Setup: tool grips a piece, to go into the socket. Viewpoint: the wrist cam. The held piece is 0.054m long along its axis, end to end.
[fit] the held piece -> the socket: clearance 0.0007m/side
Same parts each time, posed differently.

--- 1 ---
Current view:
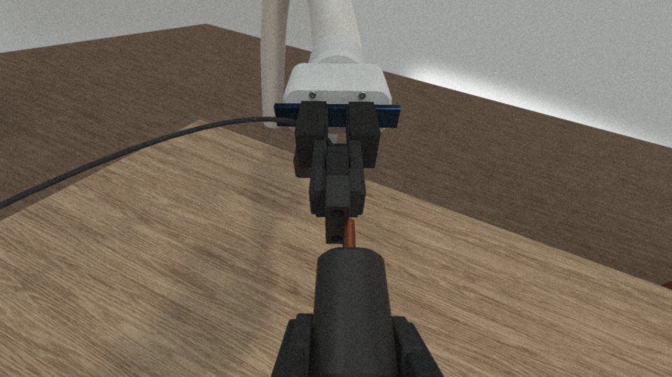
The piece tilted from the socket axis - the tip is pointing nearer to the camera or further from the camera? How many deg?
nearer, 0.1 degrees

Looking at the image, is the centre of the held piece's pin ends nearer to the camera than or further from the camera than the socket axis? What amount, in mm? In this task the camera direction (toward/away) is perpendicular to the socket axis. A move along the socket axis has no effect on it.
further, 3 mm

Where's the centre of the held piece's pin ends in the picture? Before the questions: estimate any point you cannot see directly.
[348, 233]

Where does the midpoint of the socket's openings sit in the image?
[337, 227]

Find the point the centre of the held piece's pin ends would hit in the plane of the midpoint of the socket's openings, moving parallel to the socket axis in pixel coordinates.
[348, 230]

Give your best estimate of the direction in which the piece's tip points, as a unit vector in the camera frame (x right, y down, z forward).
[0.02, -0.71, 0.70]

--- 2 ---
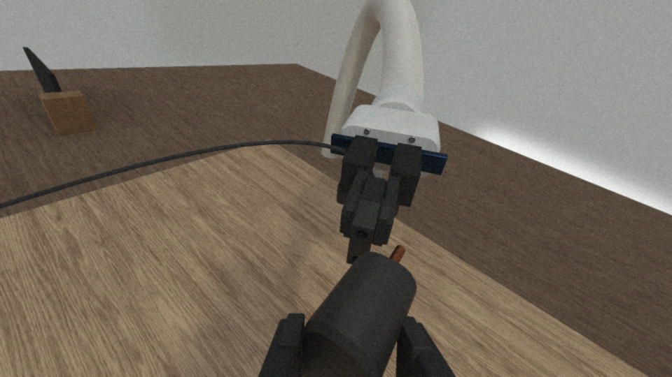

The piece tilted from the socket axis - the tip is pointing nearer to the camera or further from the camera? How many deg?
further, 9.4 degrees

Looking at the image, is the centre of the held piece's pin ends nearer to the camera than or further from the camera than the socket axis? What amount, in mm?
further, 2 mm

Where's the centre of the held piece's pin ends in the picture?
[395, 264]

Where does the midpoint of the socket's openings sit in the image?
[359, 247]

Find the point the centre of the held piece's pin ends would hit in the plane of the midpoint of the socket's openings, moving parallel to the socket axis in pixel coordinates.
[396, 260]

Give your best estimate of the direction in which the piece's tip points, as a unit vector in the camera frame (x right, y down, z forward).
[0.54, -0.35, 0.77]

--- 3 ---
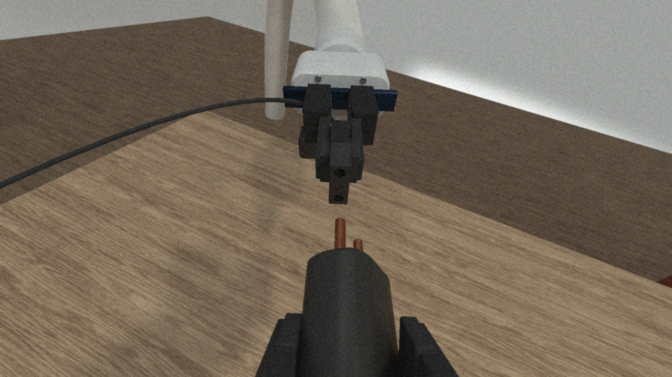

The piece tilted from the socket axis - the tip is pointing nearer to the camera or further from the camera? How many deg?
nearer, 2.1 degrees

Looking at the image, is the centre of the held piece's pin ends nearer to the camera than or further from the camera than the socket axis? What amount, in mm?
0 mm

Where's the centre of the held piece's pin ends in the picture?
[349, 230]

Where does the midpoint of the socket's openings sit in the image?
[339, 186]

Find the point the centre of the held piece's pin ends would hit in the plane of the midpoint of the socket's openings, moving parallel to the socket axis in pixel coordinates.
[348, 186]

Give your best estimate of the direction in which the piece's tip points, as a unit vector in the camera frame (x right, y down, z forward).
[0.02, -0.74, 0.67]

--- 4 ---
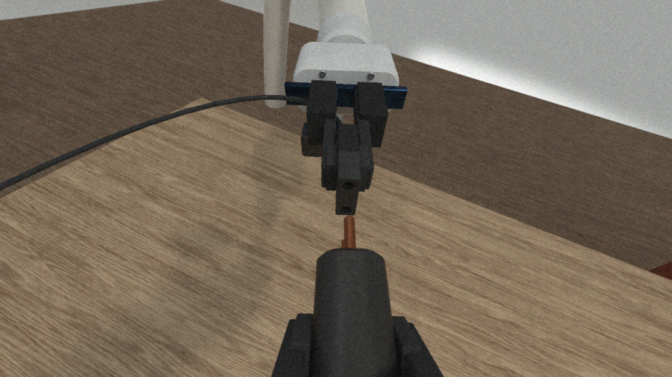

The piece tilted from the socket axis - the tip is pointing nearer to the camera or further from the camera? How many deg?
0.0 degrees

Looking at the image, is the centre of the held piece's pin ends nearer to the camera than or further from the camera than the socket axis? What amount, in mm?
0 mm

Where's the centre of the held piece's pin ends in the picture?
[347, 229]

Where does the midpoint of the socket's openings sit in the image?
[347, 198]

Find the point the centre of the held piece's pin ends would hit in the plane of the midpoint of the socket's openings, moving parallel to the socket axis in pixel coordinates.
[347, 198]

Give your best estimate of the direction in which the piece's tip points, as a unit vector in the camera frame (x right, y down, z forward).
[0.01, -0.75, 0.66]
